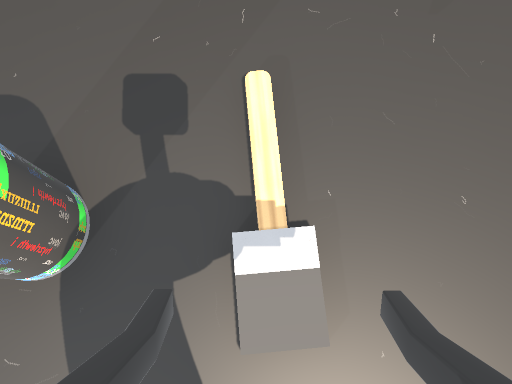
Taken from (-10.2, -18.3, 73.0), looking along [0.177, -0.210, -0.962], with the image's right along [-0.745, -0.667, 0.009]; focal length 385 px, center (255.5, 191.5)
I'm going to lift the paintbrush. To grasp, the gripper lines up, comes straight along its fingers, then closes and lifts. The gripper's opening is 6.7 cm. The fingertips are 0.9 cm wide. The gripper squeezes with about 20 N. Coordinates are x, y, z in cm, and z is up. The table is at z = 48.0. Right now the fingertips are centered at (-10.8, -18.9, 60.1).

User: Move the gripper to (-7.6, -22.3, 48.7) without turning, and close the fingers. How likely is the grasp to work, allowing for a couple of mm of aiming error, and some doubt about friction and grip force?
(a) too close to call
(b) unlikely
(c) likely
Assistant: a

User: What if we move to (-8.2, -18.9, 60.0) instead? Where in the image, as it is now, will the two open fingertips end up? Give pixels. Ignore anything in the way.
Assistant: (120, 249) and (318, 250)

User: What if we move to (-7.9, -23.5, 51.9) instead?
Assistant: (225, 203) and (343, 204)

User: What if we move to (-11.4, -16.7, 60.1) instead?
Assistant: (138, 370) and (356, 371)

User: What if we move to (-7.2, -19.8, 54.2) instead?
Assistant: (158, 237) and (294, 238)
